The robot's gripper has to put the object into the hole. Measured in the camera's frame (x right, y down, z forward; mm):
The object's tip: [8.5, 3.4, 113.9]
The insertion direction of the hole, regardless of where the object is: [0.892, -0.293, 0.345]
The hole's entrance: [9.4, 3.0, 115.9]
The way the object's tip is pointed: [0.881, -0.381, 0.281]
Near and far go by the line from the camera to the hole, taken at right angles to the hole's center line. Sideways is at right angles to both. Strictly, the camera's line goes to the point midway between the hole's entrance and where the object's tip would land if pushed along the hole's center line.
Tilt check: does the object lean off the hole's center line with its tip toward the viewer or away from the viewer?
Toward
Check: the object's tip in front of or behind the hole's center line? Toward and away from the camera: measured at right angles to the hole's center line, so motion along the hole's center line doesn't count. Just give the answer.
In front
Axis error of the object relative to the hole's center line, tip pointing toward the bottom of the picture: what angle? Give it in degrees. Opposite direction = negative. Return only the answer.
-5
